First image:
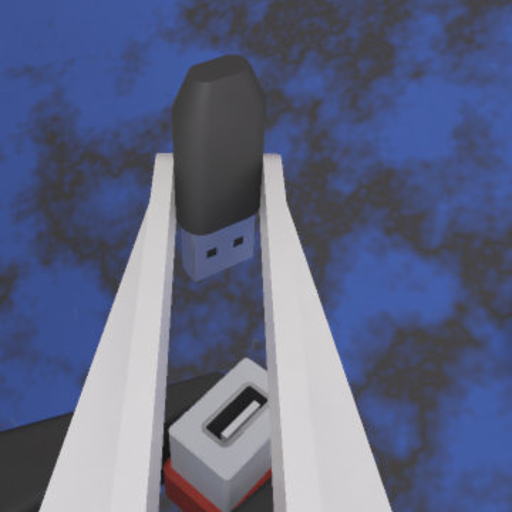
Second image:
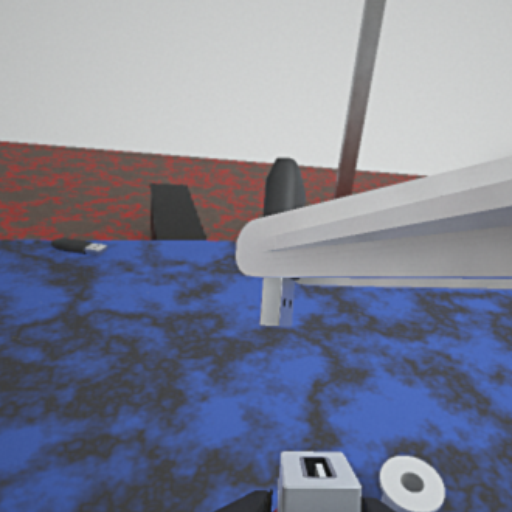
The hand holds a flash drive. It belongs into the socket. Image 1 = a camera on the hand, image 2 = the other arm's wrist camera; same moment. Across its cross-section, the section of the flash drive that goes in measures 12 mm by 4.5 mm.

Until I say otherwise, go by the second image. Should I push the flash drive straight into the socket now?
No. Roll the flash drive 17° counterclockwise, as seen from its rear end. Shift the flash drive 11 mm right and 5 mm closer to the camera. Then slide it straight in.
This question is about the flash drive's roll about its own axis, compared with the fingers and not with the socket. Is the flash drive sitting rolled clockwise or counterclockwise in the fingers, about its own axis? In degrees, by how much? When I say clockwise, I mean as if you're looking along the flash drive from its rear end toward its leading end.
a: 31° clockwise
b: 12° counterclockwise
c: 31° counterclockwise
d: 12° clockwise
c
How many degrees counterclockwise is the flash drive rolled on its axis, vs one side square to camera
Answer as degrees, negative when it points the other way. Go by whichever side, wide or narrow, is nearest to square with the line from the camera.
-16
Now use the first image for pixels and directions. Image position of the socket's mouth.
(237, 413)
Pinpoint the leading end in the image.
(218, 261)
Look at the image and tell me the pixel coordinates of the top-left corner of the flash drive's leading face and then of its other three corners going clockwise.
(182, 266), (240, 241), (253, 257), (194, 283)
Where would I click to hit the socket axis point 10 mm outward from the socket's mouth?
(238, 383)
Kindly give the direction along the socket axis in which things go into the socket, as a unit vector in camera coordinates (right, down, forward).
[-0.02, 0.75, 0.66]
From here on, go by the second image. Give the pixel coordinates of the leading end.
(276, 327)
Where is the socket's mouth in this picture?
(317, 466)
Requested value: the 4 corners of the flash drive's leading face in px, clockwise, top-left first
(259, 326), (274, 326), (292, 327), (278, 327)
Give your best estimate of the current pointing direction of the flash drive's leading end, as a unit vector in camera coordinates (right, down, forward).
[-0.05, 0.99, -0.13]
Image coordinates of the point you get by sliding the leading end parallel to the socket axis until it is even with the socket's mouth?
(267, 457)
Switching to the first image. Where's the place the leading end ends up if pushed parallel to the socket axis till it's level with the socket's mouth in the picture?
(217, 362)
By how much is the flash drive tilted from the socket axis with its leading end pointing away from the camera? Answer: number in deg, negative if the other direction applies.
0
